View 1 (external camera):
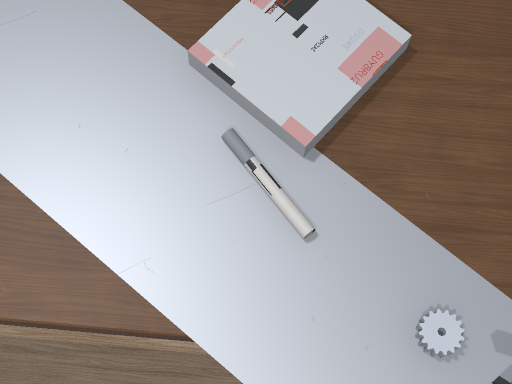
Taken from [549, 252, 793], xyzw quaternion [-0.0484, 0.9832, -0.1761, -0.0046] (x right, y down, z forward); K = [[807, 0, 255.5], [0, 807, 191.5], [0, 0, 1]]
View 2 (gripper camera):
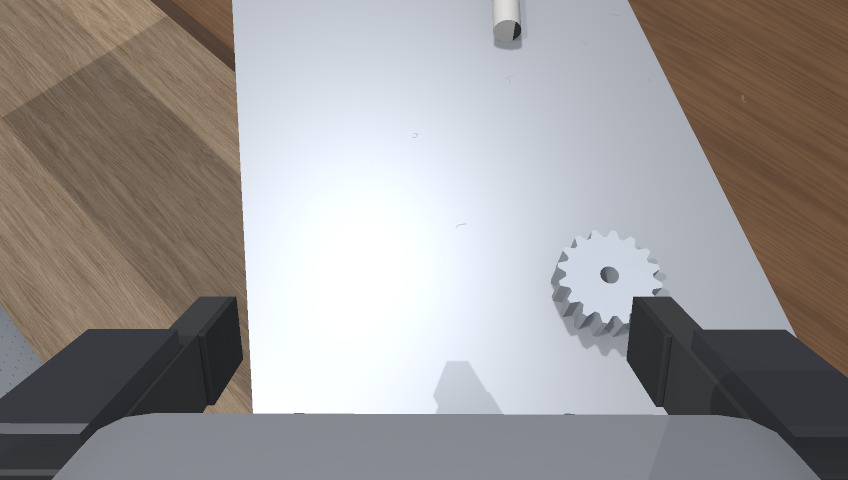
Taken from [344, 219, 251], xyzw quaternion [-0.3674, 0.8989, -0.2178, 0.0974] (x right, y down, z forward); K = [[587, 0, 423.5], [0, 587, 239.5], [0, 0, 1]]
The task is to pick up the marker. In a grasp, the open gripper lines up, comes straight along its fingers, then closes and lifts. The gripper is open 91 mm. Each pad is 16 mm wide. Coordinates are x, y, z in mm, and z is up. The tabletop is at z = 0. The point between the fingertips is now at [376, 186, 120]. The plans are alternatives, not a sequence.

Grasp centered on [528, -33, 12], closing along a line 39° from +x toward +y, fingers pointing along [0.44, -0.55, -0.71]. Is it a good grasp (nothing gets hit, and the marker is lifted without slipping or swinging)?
Yes.

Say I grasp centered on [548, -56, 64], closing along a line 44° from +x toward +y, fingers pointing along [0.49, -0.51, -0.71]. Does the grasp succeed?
No

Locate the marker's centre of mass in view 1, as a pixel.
[267, 182]

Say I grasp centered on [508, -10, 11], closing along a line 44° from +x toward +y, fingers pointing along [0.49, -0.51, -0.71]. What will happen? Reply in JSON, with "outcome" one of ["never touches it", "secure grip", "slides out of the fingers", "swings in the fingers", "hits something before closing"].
{"outcome": "secure grip"}
